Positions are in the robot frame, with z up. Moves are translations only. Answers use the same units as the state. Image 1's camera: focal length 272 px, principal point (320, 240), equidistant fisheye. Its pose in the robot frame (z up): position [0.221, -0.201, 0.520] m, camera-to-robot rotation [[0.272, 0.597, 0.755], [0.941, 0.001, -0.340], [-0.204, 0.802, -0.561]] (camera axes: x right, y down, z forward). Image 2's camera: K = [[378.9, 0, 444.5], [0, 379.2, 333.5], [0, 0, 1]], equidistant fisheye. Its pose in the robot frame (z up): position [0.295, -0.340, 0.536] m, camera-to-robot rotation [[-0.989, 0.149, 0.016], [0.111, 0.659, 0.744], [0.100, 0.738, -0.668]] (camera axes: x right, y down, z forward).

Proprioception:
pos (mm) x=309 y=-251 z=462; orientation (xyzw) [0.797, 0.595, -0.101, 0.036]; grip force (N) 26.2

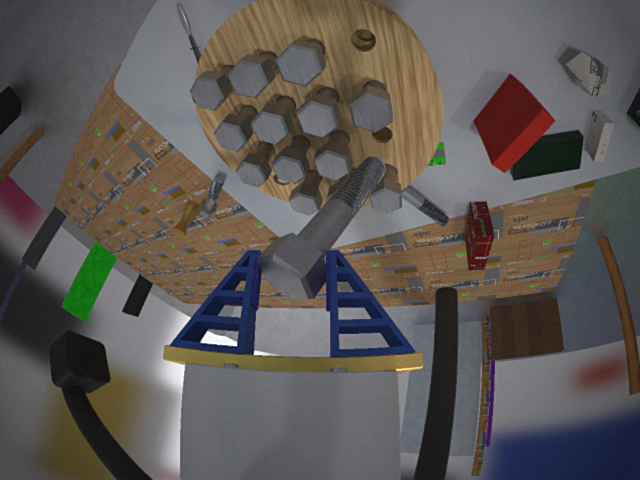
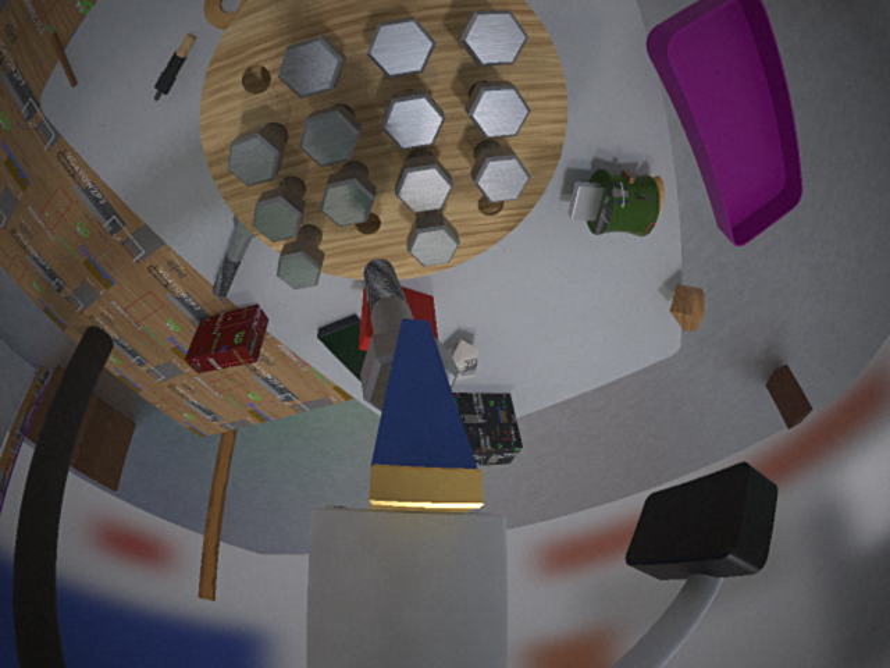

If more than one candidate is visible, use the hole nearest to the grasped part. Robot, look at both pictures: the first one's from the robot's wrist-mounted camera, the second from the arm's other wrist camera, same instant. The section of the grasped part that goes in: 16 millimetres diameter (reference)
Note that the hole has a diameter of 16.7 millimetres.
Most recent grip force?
26.2 N
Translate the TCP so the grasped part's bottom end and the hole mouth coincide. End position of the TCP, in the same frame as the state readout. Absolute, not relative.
x=318 y=-250 z=408
